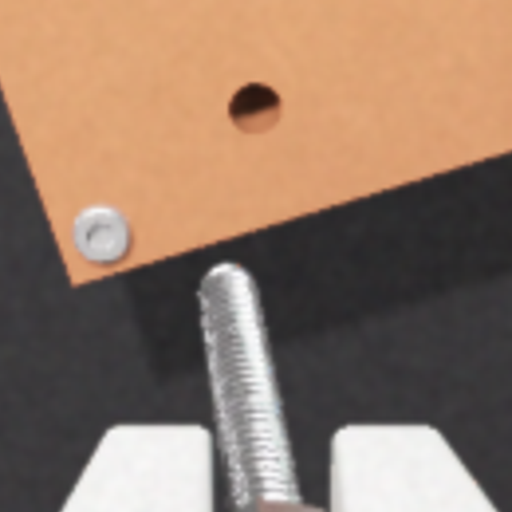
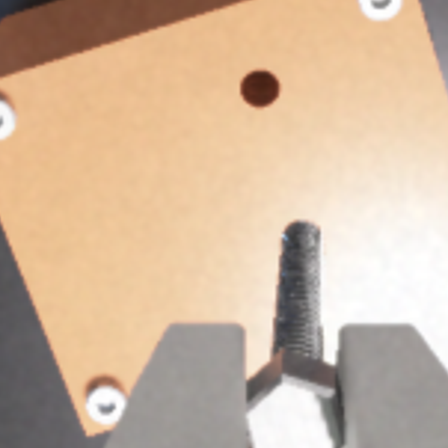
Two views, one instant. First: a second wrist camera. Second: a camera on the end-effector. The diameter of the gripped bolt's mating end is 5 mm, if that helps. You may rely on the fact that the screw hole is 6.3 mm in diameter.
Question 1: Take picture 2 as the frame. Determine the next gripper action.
Tilt the gripped bolt's back end 3.7° right and 5.3° away from the camera, pivoting on its tip. Move the gripped bolt 4 mm left. Then slide it straight in.
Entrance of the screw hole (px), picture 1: (255, 108)
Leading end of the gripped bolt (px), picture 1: (227, 289)
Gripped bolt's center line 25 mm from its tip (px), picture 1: (258, 472)
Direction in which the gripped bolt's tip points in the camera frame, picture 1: [-0.07, -0.25, 0.96]
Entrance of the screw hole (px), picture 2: (260, 88)
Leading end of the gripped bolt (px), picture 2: (302, 239)
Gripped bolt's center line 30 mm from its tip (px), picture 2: (296, 376)
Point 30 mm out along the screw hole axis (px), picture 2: (264, 170)
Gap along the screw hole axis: 49 mm
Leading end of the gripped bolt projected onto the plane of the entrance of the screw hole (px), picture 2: (285, 86)
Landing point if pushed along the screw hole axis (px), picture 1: (222, 111)
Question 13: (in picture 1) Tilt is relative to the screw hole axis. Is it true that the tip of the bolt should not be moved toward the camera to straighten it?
Yes
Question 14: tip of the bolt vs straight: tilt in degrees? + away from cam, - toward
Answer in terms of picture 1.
-5.2°
